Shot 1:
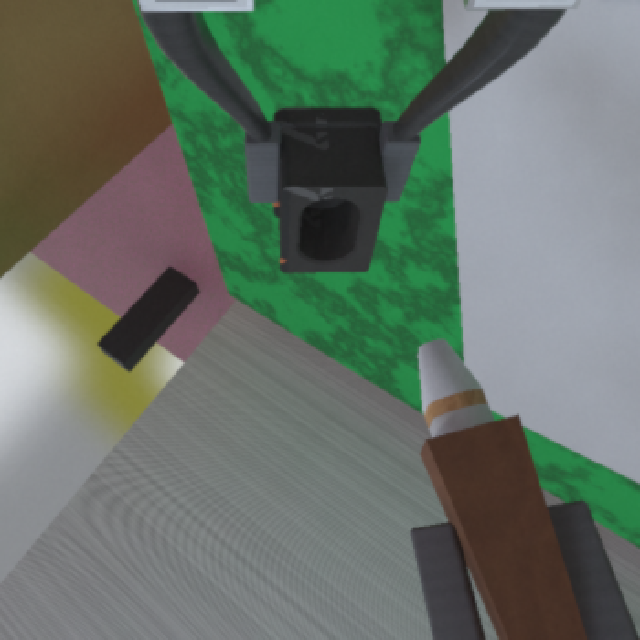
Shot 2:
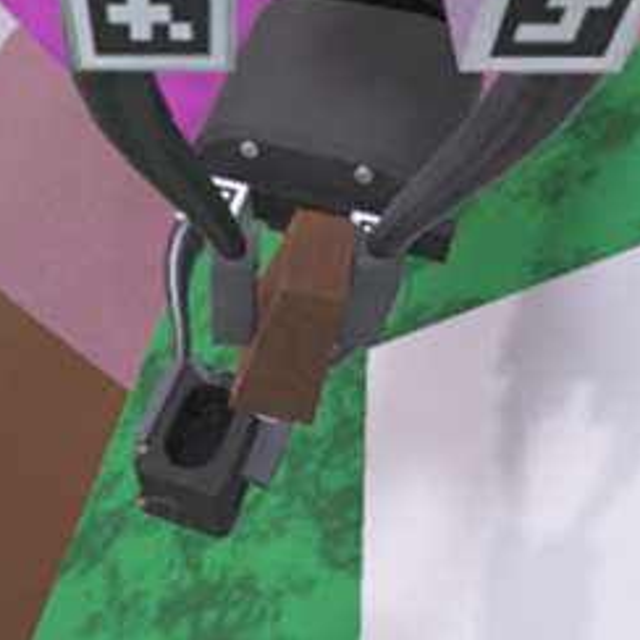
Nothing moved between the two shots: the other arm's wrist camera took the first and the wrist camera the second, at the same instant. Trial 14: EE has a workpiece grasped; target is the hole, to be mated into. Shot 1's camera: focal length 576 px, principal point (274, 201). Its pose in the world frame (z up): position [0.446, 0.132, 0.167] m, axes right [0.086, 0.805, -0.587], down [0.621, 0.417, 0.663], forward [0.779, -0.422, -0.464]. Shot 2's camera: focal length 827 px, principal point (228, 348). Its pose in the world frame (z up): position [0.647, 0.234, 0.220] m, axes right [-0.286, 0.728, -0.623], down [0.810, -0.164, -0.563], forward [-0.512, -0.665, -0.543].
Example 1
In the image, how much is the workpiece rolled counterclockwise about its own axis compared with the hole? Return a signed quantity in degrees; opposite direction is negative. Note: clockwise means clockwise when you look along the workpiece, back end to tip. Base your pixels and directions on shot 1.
11
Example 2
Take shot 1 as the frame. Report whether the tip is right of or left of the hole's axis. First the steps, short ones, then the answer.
Tip at (431, 348), hole at (329, 233)
Gap along the axis ≈ 28.8 mm
Pushed straight in, it lands at (409, 234)
Its miss has a component of 79.4 px right
Scale that way ≈ 4.27 px/mm
Offset = 79.4 / 4.27 = 18.6 mm
So: right
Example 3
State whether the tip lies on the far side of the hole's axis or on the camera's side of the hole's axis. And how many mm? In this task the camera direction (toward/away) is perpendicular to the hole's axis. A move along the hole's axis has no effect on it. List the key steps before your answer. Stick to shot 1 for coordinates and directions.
Shot 1: tip at (431, 348), hole at (329, 233)
Shot 2: tip at (269, 387), hole at (200, 423)
Let g be the gap along the axis, d the offset away from shot 1's camera, and s the offset to the right in shot 1
s ≈ 18.6 mm
In shot 1 it looks 25.0 mm out along the axis: 0.81 g + 0.58 d - 0.05 s = 25.0
In shot 2 it looks 5.0 mm out along the axis: 0.49 g - 0.82 d - 0.29 s = 5.0
Solving: g = 28.8 mm, d = 4.5 mm
So: far side, 4.5 mm
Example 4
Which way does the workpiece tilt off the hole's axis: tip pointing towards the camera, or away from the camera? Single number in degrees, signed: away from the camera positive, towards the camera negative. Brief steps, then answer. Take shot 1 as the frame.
If it were straight, the workpiece would be seen about 66° from end-on
It's seen about 77° from end-on
Its back end leans 77 - 66 = 11° away from the camera, so its tip points towards the camera
So: -11
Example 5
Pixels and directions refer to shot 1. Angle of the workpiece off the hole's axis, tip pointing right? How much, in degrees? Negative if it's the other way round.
-10
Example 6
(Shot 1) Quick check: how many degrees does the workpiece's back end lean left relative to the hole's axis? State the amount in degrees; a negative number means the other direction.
-10
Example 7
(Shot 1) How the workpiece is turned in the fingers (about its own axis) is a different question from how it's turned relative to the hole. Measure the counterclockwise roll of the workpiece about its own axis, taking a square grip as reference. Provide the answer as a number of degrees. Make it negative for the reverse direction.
-11
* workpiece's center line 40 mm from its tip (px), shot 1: (515, 574)
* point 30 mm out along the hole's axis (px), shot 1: (339, 353)
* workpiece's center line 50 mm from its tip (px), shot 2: (310, 281)
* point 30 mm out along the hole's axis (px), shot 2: (188, 357)
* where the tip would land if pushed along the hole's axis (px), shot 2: (271, 448)
